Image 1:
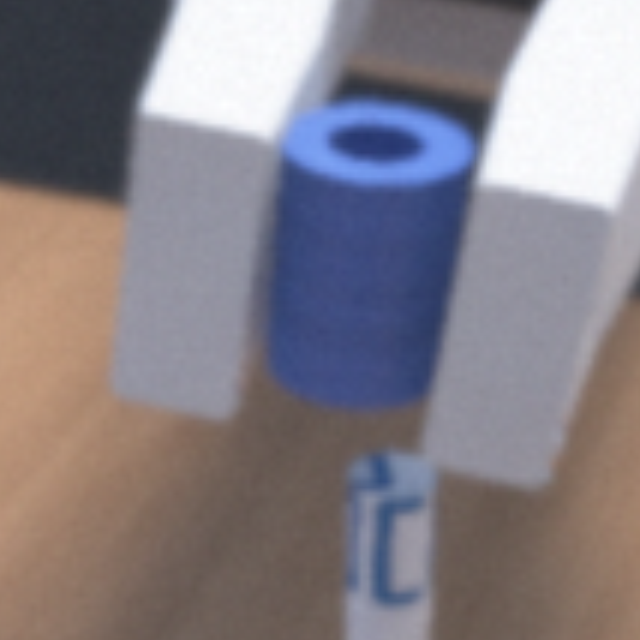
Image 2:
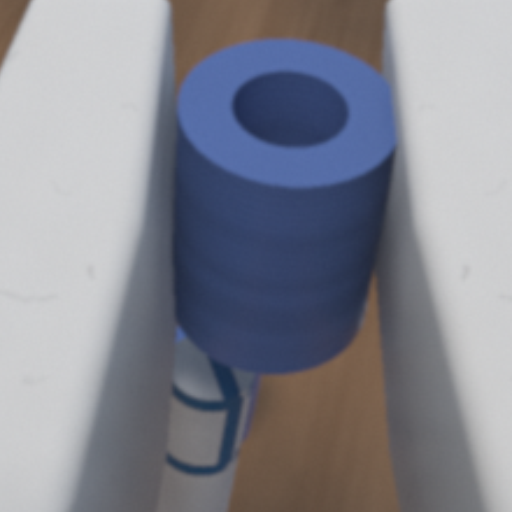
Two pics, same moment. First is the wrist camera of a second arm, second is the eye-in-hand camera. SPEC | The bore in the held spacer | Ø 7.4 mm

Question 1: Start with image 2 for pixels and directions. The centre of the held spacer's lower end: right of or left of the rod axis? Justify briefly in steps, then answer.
Bottom at (268, 300), rod at (211, 365)
Gap along the axis ≈ 9.3 mm
Pushed straight on, it lands at (252, 377)
Its miss has a component of 43.0 px right
Scale that way ≈ 12.81 px/mm
Offset = 43.0 / 12.81 = 3.4 mm
=> Right
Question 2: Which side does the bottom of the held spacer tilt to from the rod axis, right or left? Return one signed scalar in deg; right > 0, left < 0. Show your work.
Bottom at (268, 300)
10 mm back along its center line: (279, 205)
If it were straight, that would be at (287, 202)
The difference has a component of 7.9 px left
At about 14.78 px/mm, that's 7.9 / 14.78 = 0.5 mm
Its top leans asin(0.5 / 10) = 3° that way, so its bottom points right
=> 3
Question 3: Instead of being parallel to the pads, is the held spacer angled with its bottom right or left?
Left
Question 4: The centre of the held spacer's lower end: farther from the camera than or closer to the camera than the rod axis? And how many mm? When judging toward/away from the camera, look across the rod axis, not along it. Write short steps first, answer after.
Image 2: bottom at (268, 300), rod at (211, 365)
Image 1: bottom at (355, 366), rod at (392, 475)
Let g be the gap along the axis, d the offset away from image 2's camera, and s the offset to the right in image 2
s ≈ 3.4 mm
In image 2 it looks 5.5 mm out along the axis: 0.63 g + 0.77 d - 0.02 s = 5.5
In image 1 it looks 8.5 mm out along the axis: 0.84 g - 0.52 d + 0.13 s = 8.5
Solving: g = 9.3 mm, d = -0.4 mm
=> 0.4 mm closer
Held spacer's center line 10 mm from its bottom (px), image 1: (366, 250)
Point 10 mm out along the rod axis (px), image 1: (395, 367)
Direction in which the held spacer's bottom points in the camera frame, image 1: [-0.04, 0.81, 0.58]
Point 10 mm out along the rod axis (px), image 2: (224, 281)
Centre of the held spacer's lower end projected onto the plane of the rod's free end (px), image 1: (353, 466)
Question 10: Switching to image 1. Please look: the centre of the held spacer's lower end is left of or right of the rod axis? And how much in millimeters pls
3.1 mm left
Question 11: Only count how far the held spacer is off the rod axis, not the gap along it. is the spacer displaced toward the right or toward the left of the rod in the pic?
toward the left
